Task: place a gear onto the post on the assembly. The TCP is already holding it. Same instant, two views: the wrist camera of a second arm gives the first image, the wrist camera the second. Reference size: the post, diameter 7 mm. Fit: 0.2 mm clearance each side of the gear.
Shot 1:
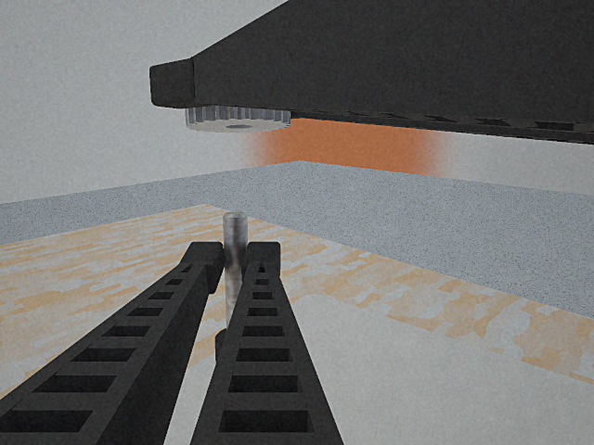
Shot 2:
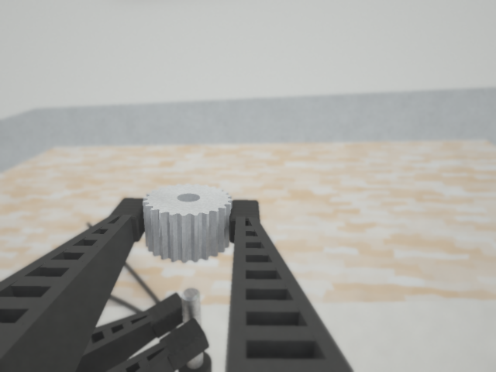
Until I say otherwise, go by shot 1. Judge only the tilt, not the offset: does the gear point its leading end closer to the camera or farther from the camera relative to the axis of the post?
Closer

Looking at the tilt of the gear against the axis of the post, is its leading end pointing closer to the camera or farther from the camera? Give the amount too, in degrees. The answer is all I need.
Closer, 4°
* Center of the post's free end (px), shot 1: (234, 212)
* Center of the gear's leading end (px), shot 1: (239, 126)
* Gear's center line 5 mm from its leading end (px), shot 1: (238, 107)
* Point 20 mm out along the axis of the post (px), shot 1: (232, 141)
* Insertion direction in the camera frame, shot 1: [0.00, 0.98, 0.18]
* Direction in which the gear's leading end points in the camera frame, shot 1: [0.03, 0.99, 0.12]
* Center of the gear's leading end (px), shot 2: (189, 240)
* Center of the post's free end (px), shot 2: (190, 292)
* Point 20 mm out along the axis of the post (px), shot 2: (187, 246)
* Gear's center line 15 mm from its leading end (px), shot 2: (188, 198)
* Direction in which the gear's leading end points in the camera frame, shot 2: [-0.05, 0.94, 0.34]
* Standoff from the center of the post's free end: 23.8 mm
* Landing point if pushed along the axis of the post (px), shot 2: (192, 295)
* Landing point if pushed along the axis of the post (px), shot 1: (241, 212)
